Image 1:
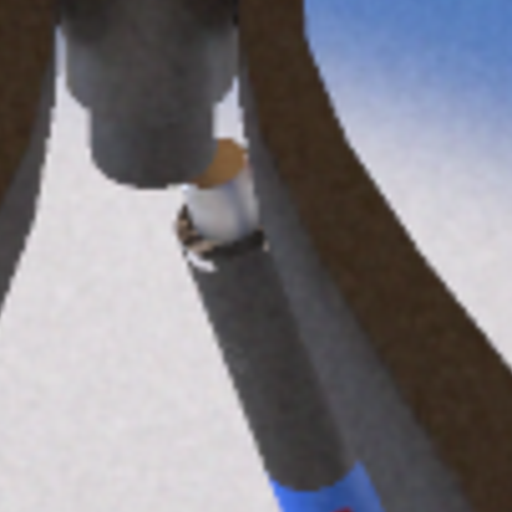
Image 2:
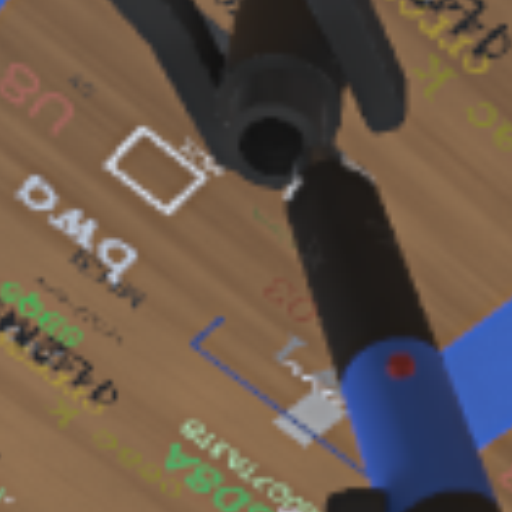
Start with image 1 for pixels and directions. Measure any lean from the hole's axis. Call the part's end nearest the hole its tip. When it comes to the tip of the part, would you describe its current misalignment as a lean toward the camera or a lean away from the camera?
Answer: Toward
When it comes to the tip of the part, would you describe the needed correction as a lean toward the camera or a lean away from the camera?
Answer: Away
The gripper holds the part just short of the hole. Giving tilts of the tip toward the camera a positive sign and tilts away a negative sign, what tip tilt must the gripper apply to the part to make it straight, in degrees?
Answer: -4°
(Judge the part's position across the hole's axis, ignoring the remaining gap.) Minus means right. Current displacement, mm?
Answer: -4.4 mm
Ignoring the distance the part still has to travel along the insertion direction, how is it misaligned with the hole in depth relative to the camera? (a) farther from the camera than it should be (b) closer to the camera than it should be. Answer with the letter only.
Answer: a
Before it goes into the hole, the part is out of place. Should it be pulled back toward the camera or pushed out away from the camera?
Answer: Pulled back
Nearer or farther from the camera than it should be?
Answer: farther
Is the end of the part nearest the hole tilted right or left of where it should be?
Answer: left
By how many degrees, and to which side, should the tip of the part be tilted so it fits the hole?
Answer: 14° to the right
